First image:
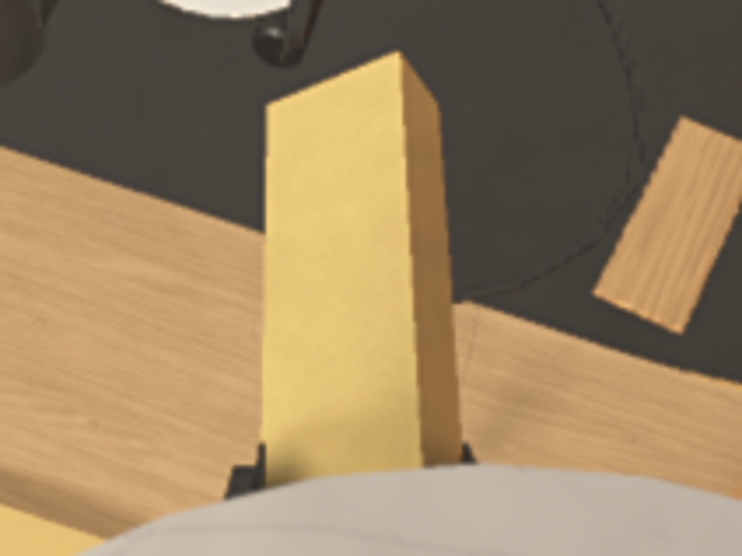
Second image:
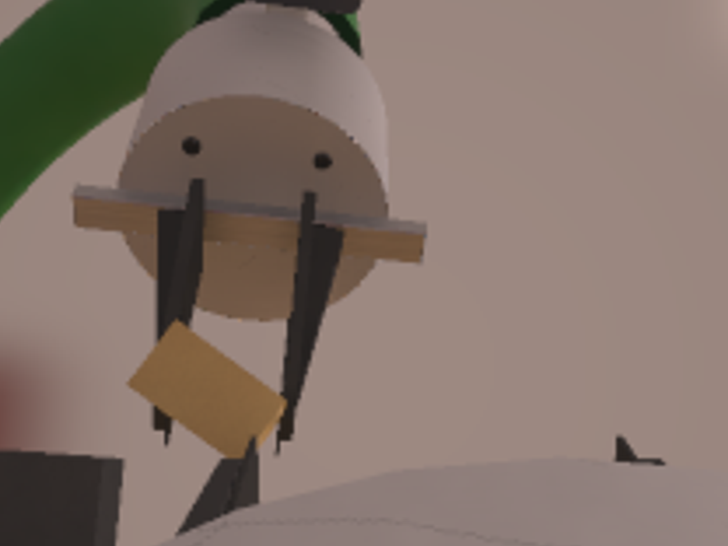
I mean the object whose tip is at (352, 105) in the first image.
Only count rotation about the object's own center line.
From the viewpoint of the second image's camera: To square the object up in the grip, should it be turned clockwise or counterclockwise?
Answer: counterclockwise

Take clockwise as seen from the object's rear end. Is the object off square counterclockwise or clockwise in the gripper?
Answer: counterclockwise

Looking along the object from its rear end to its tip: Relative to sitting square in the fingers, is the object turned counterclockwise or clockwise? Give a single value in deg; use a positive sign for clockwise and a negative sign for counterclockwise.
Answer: -31

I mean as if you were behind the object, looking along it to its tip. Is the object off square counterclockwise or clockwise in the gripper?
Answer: counterclockwise
